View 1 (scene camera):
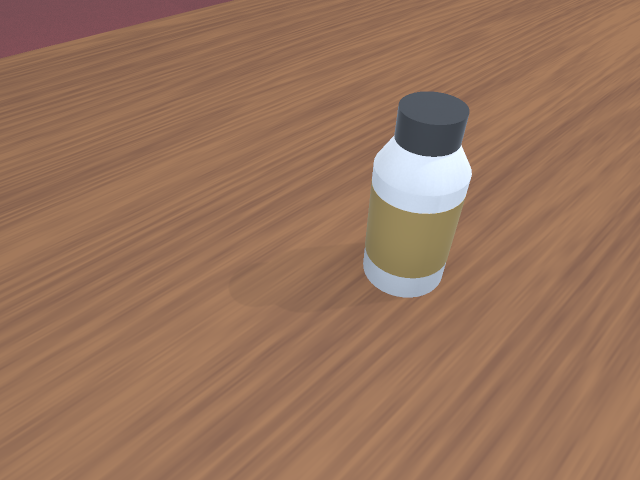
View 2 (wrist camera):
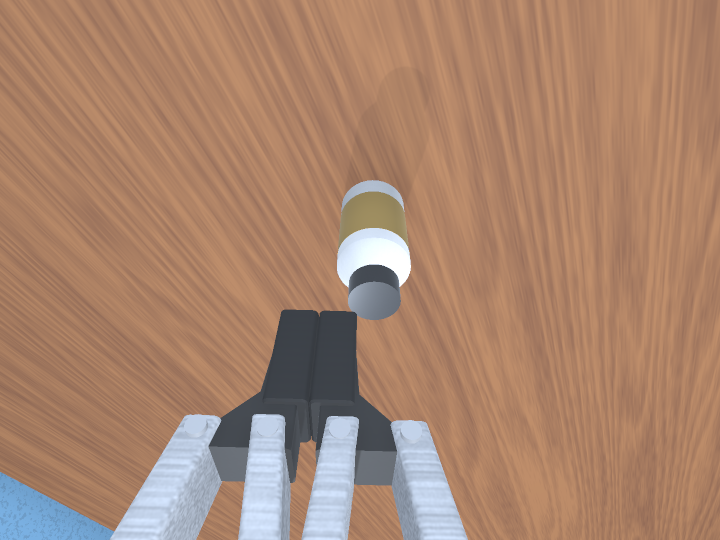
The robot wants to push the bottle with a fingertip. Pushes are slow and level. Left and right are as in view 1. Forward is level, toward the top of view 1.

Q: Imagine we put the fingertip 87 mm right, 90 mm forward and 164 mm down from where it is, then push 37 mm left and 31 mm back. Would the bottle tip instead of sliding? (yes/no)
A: no
